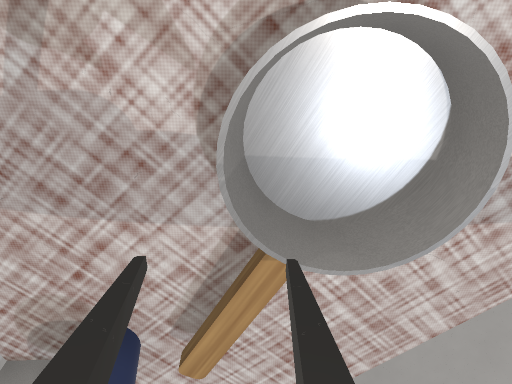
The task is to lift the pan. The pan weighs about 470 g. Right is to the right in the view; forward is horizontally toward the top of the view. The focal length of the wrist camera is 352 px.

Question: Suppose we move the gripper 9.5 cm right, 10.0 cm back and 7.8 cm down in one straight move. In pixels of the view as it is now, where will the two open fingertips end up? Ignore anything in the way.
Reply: [348, 298] and [415, 299]

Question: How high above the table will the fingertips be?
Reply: 3.4 cm

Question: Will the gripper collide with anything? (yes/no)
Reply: no
